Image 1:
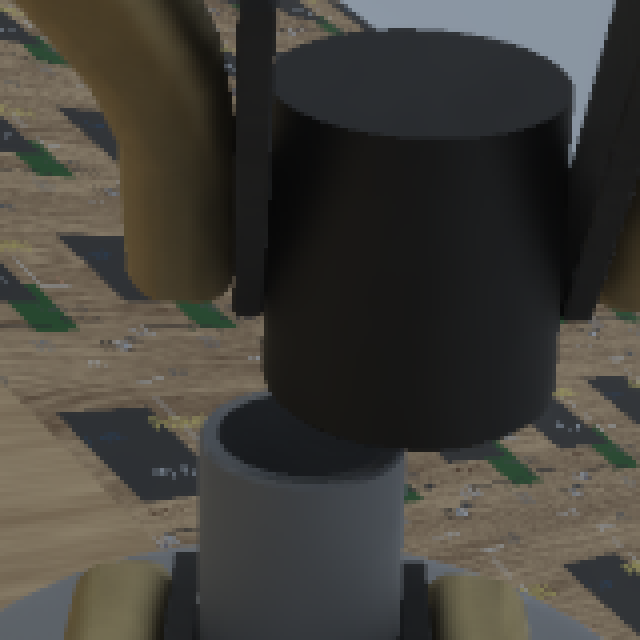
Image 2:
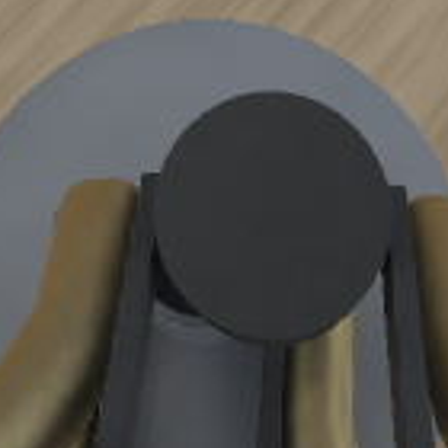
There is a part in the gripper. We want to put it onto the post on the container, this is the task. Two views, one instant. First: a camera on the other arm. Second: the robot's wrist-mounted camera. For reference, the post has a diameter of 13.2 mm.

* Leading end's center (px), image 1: (407, 377)
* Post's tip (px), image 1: (302, 433)
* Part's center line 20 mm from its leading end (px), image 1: (419, 83)
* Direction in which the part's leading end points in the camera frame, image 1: [-0.01, 0.96, 0.29]
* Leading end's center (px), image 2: (271, 235)
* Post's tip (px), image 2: (197, 252)
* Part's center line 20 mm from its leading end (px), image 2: (272, 212)
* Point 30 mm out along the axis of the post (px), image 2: (183, 202)
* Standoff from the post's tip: 3.4 mm
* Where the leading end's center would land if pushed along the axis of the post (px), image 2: (271, 240)
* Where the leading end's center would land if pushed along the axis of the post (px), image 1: (406, 425)

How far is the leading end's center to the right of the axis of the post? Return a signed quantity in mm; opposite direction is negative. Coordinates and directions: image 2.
6.7

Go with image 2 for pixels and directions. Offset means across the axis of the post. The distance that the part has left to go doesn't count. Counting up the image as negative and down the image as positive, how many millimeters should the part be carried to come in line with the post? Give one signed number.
+1.0 mm

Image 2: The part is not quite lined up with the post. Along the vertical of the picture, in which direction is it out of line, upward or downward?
Upward

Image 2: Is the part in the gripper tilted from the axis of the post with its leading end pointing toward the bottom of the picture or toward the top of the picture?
Up

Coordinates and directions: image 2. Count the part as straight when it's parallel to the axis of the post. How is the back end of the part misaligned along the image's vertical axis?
Tilted down
